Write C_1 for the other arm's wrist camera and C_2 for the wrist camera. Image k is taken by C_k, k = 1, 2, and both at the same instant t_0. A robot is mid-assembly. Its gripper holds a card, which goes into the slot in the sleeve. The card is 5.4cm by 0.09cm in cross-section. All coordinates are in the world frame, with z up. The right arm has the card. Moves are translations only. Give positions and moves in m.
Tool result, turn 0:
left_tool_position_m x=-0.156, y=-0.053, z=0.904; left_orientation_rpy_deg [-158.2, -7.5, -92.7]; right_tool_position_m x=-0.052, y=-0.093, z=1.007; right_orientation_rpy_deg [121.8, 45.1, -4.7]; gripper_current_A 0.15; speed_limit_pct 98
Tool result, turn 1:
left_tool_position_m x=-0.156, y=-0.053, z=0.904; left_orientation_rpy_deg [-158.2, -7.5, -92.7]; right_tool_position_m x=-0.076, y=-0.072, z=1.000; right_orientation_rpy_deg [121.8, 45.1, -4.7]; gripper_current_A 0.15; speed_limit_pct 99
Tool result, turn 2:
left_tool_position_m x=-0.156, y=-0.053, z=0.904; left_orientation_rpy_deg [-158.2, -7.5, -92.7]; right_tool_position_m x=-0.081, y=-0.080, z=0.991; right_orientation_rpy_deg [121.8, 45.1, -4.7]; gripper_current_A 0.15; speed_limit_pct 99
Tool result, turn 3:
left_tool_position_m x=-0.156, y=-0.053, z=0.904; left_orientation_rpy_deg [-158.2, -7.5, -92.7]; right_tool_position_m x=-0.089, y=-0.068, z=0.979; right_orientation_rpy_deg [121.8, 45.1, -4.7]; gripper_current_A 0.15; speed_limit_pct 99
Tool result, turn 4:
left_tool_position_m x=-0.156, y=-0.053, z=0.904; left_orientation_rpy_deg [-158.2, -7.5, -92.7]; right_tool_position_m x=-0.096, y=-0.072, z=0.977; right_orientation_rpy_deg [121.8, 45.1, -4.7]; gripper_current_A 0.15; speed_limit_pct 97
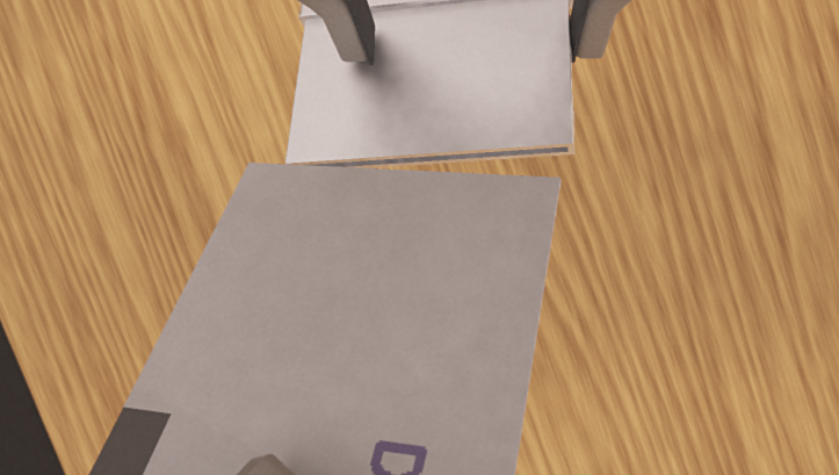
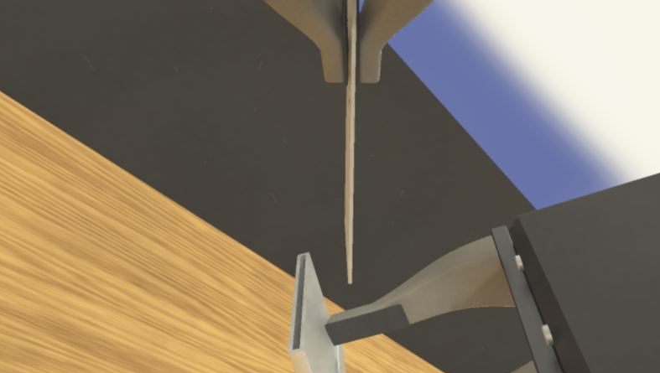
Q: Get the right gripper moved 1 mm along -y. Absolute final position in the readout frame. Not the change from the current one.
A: x=-0.096, y=-0.073, z=0.977
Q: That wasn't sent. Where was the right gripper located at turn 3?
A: x=-0.089, y=-0.068, z=0.979
